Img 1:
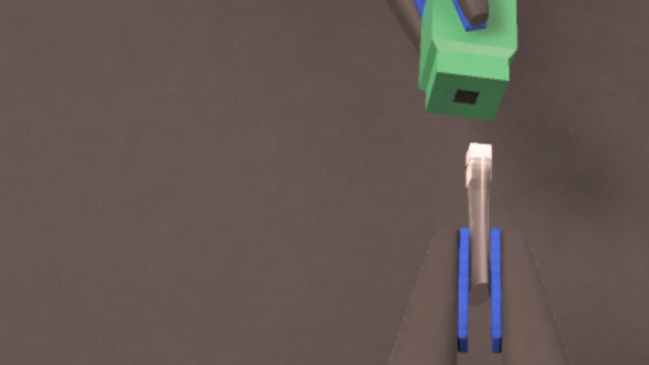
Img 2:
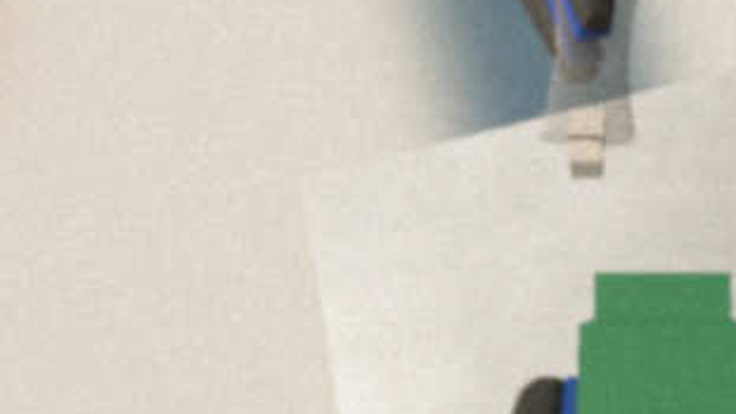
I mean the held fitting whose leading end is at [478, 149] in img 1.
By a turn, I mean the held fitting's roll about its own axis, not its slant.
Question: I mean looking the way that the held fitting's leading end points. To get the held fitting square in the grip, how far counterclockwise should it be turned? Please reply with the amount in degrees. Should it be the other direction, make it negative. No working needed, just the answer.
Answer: 11
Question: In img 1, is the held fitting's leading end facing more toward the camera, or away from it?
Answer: away
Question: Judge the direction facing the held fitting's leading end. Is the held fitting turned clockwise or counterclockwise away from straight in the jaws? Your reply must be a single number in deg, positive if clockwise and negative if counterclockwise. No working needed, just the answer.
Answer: -11
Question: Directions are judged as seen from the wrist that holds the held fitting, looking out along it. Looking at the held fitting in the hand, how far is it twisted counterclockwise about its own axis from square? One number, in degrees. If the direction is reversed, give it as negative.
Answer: -11
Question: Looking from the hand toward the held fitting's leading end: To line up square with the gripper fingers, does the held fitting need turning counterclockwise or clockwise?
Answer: counterclockwise
